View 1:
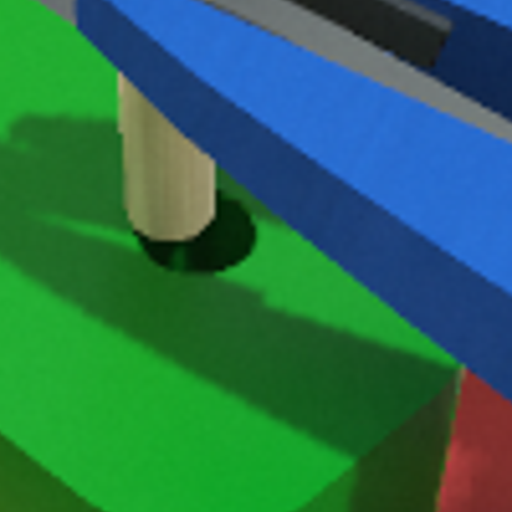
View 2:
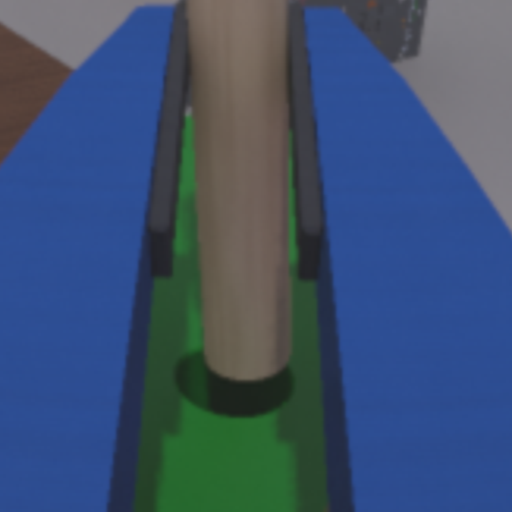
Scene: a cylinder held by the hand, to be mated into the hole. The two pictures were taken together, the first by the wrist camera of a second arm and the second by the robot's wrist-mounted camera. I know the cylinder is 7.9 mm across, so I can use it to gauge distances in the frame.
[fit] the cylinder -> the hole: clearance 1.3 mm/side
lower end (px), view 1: (170, 206)
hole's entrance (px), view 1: (196, 229)
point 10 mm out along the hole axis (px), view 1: (200, 145)
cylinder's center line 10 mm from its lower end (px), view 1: (167, 131)
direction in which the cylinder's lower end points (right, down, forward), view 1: [0.05, 0.54, 0.84]
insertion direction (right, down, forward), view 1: [0.00, 0.64, 0.77]
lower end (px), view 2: (247, 353)
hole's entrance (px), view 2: (234, 378)
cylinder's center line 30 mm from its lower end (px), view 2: (238, 57)
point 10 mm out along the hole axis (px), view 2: (246, 290)
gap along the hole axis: 0.7 mm
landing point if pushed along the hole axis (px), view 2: (246, 359)
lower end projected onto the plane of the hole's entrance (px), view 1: (170, 211)
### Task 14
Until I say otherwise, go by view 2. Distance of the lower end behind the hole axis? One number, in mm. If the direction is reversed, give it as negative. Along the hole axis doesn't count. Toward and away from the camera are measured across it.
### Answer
3.1
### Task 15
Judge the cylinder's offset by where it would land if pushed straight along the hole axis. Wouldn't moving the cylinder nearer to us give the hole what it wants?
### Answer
Yes
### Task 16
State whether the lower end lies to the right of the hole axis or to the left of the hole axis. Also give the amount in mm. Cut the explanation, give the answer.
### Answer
right, 0.9 mm
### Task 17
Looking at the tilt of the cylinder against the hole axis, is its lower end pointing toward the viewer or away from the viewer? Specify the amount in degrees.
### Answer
away, 1 degree
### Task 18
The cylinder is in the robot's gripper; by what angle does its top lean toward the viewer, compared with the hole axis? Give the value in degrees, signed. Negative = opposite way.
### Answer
1
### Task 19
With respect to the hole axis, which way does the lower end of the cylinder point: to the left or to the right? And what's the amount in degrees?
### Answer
right, 8 degrees
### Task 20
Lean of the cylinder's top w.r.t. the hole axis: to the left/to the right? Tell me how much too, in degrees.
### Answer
left, 8 degrees
